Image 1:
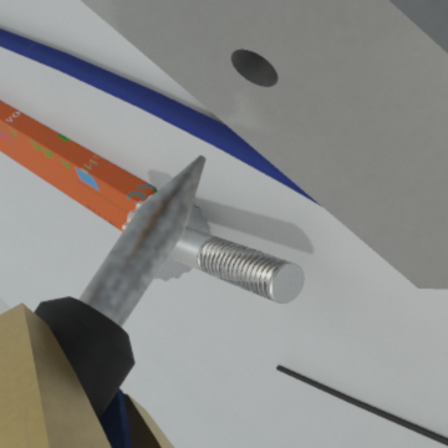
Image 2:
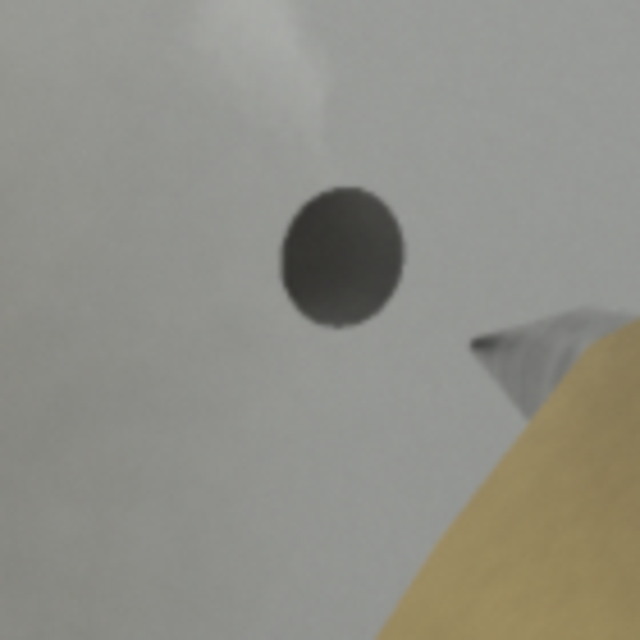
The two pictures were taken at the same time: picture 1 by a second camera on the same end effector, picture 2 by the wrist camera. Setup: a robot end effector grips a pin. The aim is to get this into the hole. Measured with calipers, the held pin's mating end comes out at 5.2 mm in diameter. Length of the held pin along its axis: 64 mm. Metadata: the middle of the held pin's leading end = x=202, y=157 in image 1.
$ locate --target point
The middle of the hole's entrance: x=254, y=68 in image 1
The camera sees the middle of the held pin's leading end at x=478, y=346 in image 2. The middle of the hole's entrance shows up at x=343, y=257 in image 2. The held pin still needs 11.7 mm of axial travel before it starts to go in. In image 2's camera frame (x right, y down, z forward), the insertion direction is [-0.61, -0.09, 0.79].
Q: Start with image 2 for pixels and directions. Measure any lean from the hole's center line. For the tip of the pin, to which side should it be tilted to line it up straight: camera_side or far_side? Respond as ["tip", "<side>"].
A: ["tip", "camera_side"]
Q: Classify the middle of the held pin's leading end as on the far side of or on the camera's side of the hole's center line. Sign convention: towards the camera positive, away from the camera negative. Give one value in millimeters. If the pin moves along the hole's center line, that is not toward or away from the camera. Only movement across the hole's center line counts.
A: +0.7
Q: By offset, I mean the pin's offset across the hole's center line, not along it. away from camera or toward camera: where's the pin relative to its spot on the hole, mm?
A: toward camera, 0.7 mm
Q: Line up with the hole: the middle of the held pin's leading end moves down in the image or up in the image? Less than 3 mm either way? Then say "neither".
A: neither
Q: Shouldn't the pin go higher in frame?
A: Yes
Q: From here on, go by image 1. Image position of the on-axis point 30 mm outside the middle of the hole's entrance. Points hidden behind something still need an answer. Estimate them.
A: x=83, y=291
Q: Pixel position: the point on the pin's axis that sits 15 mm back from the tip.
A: x=123, y=277
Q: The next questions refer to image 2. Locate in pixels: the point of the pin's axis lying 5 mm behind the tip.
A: x=549, y=368
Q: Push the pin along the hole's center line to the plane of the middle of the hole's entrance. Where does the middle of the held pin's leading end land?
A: x=316, y=306
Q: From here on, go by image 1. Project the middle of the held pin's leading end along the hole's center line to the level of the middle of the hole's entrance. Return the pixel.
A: x=270, y=69
